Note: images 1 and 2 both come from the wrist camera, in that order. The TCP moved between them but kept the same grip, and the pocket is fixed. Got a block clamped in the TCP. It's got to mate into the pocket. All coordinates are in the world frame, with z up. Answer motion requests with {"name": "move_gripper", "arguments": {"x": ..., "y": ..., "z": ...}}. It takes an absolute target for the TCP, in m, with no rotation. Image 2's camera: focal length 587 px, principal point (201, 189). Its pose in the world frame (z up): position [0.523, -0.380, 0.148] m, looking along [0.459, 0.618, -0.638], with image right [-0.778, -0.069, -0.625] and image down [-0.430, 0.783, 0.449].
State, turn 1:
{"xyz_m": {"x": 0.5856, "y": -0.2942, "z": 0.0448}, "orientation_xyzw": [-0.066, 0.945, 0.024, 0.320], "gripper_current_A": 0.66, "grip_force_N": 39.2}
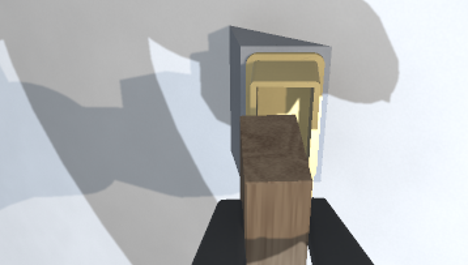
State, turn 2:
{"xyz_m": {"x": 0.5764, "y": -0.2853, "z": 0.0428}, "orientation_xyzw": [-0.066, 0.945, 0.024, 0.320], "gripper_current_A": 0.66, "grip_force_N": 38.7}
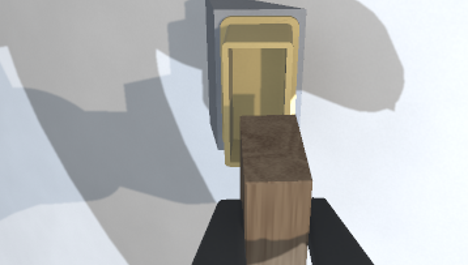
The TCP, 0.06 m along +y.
{"name": "move_gripper", "arguments": {"x": 0.5764, "y": -0.2253, "z": 0.0428}}

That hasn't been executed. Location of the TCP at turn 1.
{"x": 0.5856, "y": -0.2942, "z": 0.0448}

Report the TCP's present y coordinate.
-0.2853

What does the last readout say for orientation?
[-0.066, 0.945, 0.024, 0.320]
